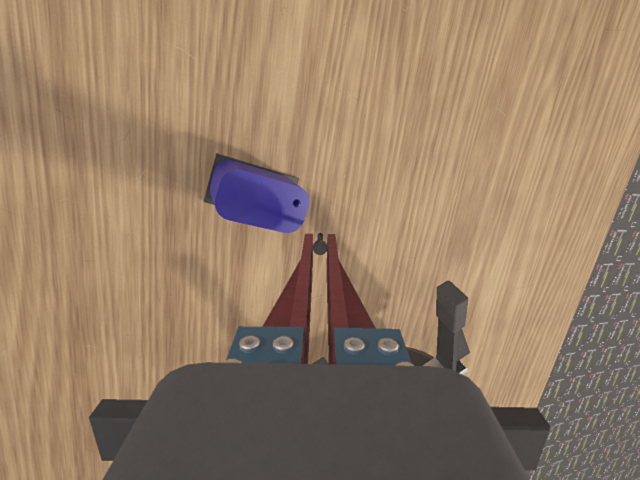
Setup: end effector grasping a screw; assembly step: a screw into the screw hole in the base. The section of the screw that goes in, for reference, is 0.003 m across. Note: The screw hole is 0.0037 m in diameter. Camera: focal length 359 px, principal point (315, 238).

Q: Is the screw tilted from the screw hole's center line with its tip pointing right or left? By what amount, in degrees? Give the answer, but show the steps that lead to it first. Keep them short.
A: Tip at (320, 235)
10 mm back along its center line: (320, 242)
If it were straight, that would be at (327, 241)
The difference has a component of 6.5 px left
At about 1.85 px/mm, that's 6.5 / 1.85 = 3.5 mm
Its tail end leans asin(3.5 / 10) = 20° that way, so its tip points right
Final answer: right, 20°
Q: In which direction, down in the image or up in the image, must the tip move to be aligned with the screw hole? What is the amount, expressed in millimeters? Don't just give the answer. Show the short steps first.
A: Tip at (320, 235), screw hole at (296, 203)
Gap along the axis ≈ 9.9 mm
Pushed straight in, it lands at (314, 229)
Its miss has a component of 27.9 px down in the image
Scale that way ≈ 1.75 px/mm
Offset = 27.9 / 1.75 = 15.9 mm
Final answer: up, 15.9 mm
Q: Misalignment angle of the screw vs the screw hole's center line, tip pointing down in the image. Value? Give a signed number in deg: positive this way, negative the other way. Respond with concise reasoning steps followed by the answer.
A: Tip at (320, 235)
10 mm back along its center line: (320, 242)
If it were straight, that would be at (327, 241)
The difference has a component of 0.1 px down in the image
At about 1.83 px/mm, that's 0.1 / 1.83 = 0.1 mm
Its tail end leans asin(0.1 / 10) = 1° that way, so its tip points up in the image
Final answer: -1
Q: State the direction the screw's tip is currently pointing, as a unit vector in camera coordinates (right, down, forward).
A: [0.02, -0.37, 0.93]
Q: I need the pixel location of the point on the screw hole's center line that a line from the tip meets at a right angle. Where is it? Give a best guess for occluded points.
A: (302, 208)
